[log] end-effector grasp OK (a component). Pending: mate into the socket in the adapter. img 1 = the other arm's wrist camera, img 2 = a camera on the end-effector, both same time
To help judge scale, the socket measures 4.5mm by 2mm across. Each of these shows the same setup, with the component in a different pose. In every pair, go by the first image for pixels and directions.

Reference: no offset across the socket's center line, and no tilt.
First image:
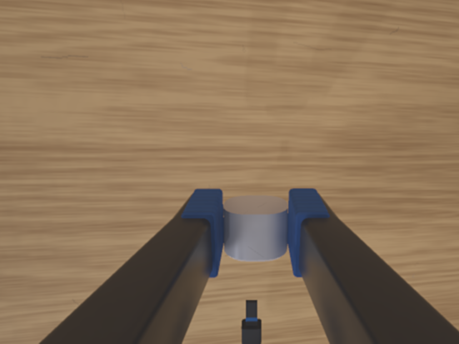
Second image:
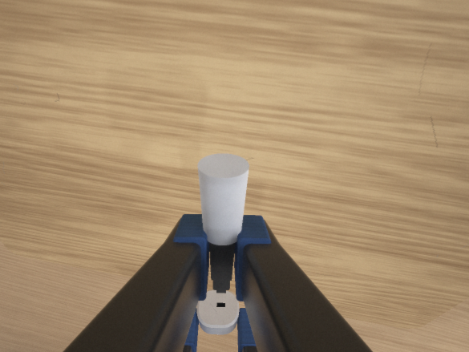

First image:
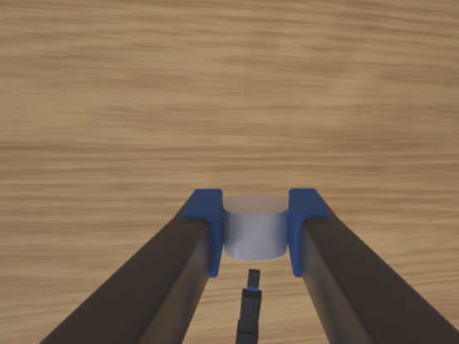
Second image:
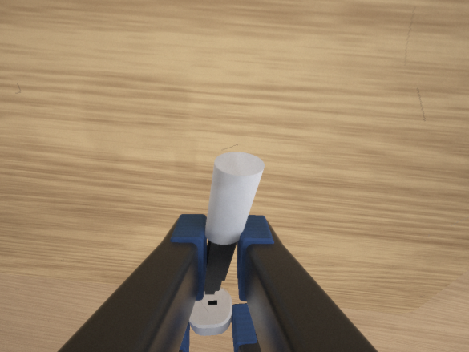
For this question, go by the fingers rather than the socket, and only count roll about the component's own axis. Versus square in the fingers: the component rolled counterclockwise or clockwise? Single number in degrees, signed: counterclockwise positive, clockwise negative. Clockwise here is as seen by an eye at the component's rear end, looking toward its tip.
4

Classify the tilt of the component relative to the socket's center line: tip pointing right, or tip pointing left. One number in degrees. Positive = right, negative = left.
6

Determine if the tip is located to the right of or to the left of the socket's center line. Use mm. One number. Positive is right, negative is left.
1.1

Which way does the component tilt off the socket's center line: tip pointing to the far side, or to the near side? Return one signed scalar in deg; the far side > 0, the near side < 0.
0

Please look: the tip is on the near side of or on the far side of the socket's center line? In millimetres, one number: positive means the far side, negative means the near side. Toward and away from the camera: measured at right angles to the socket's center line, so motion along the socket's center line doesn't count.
1.4

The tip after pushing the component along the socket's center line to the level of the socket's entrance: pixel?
(254, 244)

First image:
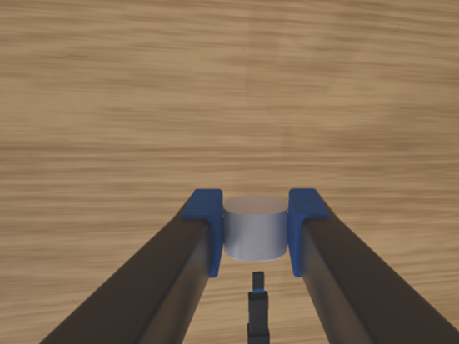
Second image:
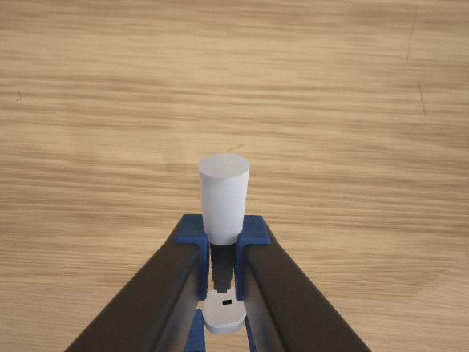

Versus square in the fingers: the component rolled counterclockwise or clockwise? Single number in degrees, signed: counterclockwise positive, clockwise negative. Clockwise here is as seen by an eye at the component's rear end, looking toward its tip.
2

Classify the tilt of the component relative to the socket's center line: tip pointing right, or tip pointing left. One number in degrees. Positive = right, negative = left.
0

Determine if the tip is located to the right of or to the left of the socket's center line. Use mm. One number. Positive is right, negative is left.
2.4

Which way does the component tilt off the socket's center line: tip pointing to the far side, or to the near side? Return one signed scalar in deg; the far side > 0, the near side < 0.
0

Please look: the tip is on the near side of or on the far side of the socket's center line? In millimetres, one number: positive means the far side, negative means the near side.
1.8

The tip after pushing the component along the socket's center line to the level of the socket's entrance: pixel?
(258, 244)

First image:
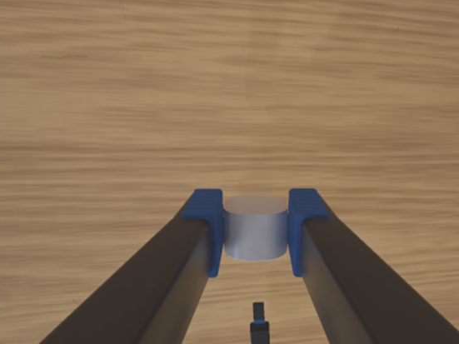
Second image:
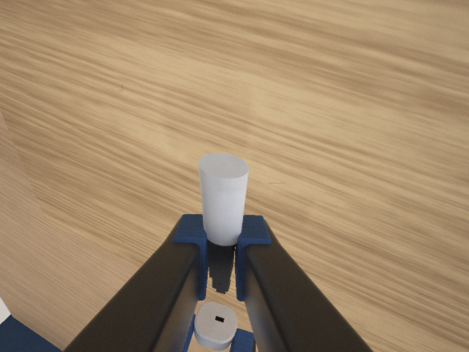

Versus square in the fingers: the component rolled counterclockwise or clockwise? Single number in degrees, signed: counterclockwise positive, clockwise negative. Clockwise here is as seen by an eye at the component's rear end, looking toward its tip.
-14

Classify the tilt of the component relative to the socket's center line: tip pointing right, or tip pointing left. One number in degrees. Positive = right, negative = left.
-4

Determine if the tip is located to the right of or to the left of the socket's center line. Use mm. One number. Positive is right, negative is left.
2.4

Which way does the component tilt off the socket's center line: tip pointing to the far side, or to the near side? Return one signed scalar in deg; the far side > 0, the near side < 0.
4

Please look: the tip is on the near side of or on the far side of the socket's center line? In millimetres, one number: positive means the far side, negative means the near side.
3.9

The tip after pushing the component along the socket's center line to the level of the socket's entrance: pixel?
(258, 241)

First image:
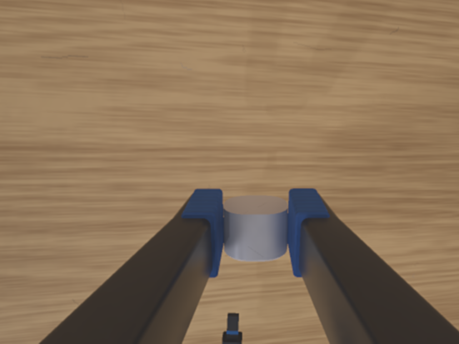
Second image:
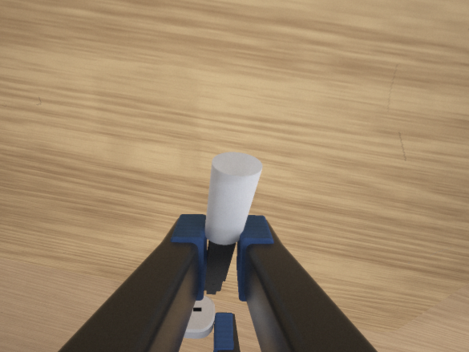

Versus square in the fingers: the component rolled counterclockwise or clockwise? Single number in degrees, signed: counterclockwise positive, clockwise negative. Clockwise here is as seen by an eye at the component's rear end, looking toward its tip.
0

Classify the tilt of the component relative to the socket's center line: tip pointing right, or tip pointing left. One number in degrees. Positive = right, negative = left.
3

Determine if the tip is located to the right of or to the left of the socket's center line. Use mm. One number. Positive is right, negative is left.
-6.6

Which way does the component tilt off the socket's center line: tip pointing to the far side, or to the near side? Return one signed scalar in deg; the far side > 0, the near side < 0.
-1

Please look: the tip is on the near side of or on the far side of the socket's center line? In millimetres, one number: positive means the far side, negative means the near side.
0.5

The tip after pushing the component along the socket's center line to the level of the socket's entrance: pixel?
(232, 246)

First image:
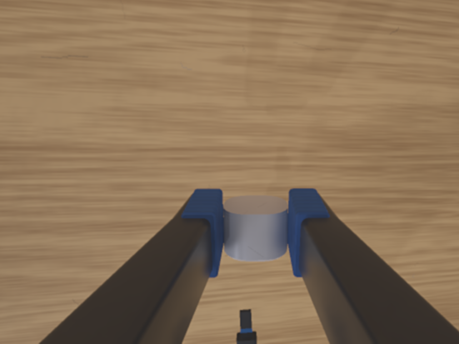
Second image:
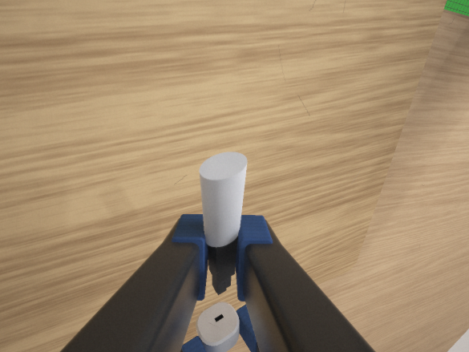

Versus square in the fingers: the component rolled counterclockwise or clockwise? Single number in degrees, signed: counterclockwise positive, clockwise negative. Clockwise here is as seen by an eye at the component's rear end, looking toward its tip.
30

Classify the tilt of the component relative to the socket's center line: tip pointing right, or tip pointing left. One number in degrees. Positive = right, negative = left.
-3

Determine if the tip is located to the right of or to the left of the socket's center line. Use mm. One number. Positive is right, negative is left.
-2.3

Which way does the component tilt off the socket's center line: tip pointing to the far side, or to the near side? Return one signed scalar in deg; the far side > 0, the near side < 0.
9

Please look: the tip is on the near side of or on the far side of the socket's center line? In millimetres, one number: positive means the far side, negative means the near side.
0.1

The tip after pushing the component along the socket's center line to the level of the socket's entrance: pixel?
(245, 246)
